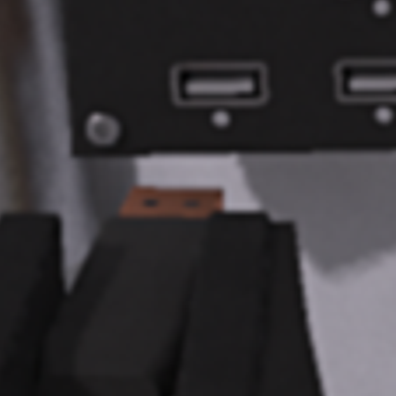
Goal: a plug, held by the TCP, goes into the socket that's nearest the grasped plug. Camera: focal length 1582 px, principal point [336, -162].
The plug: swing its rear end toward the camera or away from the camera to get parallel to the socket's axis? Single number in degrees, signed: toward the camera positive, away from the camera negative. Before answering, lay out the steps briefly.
If it were straight, the plug would be seen about 25° from end-on
It's seen about 24° from end-on
Its rear end leans 25 - 24 = 1° toward the camera, so its tip points away from the camera
So: -1
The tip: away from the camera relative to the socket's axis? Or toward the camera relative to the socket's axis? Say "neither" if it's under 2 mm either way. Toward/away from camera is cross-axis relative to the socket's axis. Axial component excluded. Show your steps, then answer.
Tip at [178, 202], socket at [219, 84]
Gap along the axis ≈ 30.6 mm
Pushed straight in, it lands at [199, 116]
Its miss has a component of 36.4 px away from the camera
Scale that way ≈ 6.39 px/mm
Offset = 36.4 / 6.39 = 5.7 mm
So: away
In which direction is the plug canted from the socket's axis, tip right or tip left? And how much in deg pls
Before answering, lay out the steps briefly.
Tip at [178, 202]
30 mm back along its center line: [135, 308]
If it were straight, that would be at [150, 315]
The difference has a component of 16.7 px left
At about 9.01 px/mm, that's 16.7 / 9.01 = 1.9 mm
Its rear end leans asin(1.9 / 30) = 4° that way, so its tip points right
So: right, 4°
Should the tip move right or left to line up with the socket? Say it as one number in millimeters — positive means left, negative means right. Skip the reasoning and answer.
-1.7
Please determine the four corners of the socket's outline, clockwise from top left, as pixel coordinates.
[177, 69], [261, 67], [262, 99], [178, 100]
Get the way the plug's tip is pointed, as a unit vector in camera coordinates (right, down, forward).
[0.06, -0.17, 0.98]
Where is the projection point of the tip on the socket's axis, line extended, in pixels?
[201, 165]
